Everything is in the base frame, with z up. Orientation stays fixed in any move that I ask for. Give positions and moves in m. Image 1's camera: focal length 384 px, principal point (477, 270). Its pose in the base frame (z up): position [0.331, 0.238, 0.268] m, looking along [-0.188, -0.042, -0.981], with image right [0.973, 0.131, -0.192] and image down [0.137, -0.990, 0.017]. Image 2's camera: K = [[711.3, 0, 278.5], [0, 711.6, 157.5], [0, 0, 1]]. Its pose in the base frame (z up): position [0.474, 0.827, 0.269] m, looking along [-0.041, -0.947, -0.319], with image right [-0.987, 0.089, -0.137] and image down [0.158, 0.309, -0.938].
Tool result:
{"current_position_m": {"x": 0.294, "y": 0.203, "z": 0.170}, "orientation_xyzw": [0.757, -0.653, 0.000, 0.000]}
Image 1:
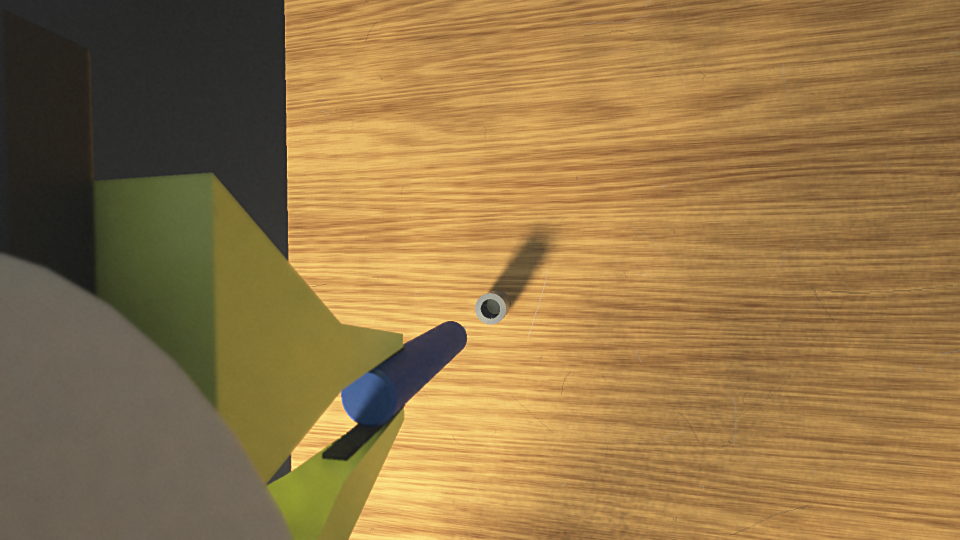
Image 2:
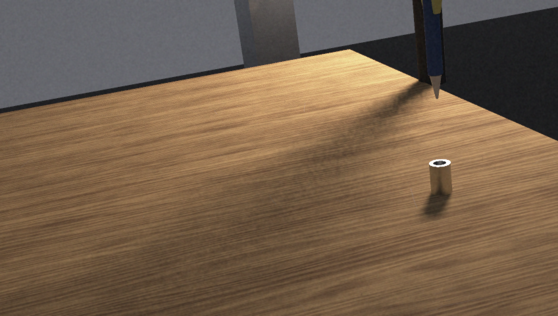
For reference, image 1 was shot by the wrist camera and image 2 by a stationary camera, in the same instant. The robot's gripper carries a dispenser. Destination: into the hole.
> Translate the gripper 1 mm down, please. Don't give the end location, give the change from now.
{"x": 0.000, "y": 0.000, "z": -0.001}
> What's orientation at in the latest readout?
[0.757, -0.653, 0.000, 0.000]
